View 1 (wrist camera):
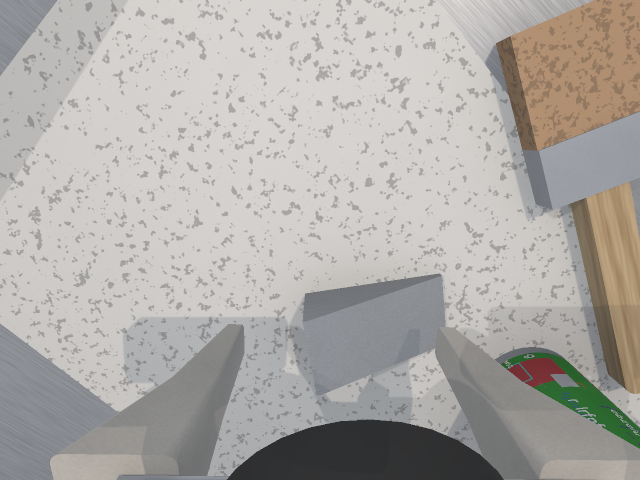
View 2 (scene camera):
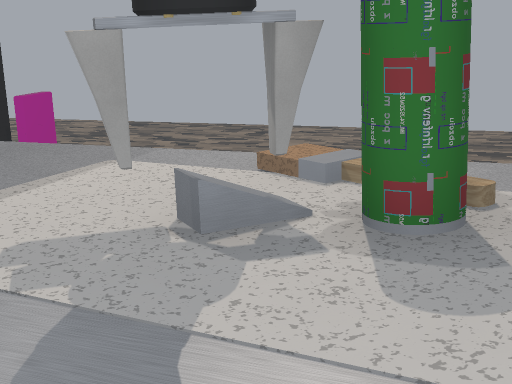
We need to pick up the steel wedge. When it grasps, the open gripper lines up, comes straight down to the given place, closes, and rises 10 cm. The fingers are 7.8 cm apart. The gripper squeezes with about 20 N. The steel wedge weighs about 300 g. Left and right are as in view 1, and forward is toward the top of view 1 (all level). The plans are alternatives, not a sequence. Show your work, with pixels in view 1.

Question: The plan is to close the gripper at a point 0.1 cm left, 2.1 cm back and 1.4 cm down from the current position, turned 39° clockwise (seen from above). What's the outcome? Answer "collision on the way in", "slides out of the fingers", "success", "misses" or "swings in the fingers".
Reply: Open fingertips: [268, 314] and [397, 410]
Their height above the table: 1.9 cm
Way in: clear.
The fingers overlap it by 1.0 cm from their tips.
They meet a corner or a slope.
That's too steep for friction to hold.
Answer: slides out of the fingers

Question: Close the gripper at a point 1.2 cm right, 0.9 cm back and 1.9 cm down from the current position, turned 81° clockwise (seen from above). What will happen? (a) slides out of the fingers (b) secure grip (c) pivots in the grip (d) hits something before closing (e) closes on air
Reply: Open fingertips: [353, 255] and [372, 405]
Their height above the table: 1.4 cm
Way in: clear.
The fingers overlap it by 0.8 cm from their tips.
Width at the pads: 3.5 cm
Once gripped, the pads press on it head-on.
Weight: about 300 g
Center of mass: [360, 329], 0.1 cm horizontally from the middle of where it's gripped
The pads can hold that.
Answer: b

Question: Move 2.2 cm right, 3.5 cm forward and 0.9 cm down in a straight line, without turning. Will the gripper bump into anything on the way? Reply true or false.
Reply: Path of the gripper's tip: [340, 339] to [394, 250]
Height above the table: 3.2 cm to 2.3 cm
Nothing is in the way.
Answer: false
